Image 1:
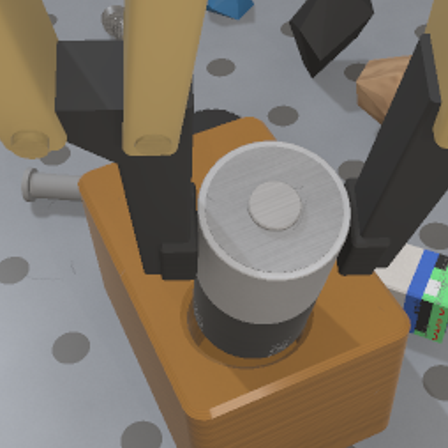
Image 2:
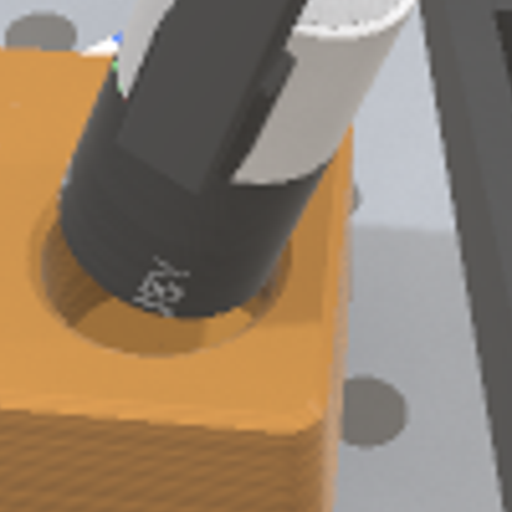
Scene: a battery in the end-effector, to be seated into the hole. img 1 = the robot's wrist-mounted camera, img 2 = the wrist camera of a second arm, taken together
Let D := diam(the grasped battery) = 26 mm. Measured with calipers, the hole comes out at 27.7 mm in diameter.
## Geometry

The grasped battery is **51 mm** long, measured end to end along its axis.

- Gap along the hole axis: 0.004 m
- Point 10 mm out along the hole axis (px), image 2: (156, 192)
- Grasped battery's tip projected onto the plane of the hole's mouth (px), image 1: (250, 313)
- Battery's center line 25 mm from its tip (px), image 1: (260, 262)

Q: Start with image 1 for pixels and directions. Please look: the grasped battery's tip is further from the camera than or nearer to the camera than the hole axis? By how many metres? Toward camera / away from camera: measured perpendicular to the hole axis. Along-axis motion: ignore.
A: 0.001 m nearer
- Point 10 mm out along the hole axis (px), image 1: (245, 284)
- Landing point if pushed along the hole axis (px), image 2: (167, 247)

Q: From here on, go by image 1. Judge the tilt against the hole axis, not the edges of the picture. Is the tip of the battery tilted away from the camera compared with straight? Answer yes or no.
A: yes

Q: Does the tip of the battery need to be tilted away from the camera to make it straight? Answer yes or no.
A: no

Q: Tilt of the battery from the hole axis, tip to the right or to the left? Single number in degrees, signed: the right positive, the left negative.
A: -5

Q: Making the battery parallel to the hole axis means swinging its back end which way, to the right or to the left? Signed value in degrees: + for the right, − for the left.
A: -5
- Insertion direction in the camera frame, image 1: [0.08, 0.64, 0.77]
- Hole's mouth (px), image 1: (246, 311)
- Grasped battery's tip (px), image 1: (250, 302)
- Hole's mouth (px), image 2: (159, 251)
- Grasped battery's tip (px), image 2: (166, 224)
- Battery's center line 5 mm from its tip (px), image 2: (179, 198)
